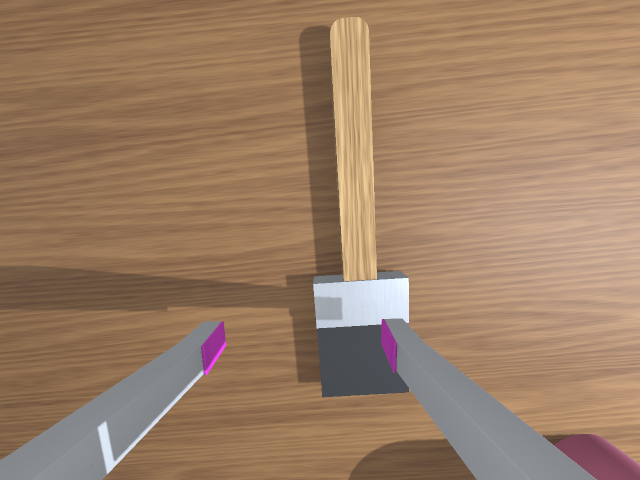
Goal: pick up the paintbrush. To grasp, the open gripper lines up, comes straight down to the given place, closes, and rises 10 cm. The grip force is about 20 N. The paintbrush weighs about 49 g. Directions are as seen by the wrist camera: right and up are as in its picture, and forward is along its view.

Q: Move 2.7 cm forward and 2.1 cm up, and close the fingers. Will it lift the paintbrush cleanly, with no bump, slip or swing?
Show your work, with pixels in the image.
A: Open fingertips: (243, 279) and (368, 277)
Their height above the table: 0.4 cm
Way in: a finger hits the paintbrush at (372, 292).
Answer: No

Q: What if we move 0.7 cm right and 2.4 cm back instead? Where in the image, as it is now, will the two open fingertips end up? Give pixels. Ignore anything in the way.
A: (219, 358) and (417, 356)

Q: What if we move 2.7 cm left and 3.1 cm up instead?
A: (167, 266) and (323, 263)

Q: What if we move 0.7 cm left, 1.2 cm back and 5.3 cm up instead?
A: (198, 218) and (372, 214)
